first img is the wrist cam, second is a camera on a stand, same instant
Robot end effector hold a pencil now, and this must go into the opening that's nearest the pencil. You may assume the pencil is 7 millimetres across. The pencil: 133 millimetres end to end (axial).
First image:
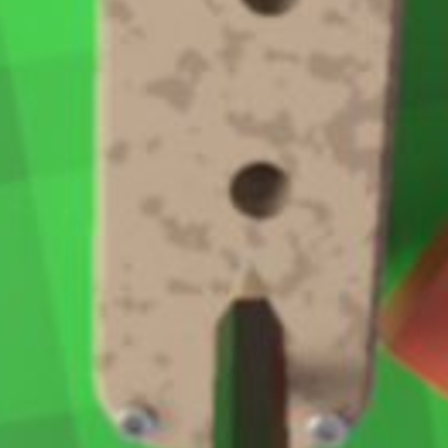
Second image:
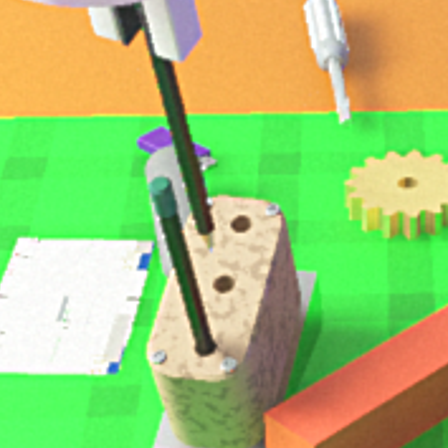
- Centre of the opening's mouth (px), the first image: (260, 190)
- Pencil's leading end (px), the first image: (249, 262)
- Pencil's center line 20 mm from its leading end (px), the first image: (250, 358)
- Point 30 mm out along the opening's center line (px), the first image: (264, 316)
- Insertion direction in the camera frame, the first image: [0.00, -0.32, 0.95]
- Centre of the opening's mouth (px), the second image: (223, 284)
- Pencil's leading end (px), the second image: (211, 251)
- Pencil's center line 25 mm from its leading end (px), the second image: (199, 206)
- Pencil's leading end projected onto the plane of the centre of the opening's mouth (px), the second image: (219, 283)
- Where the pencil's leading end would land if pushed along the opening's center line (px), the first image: (248, 190)

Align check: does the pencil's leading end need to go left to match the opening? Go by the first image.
No

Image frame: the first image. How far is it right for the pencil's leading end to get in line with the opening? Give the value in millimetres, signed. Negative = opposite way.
1.4
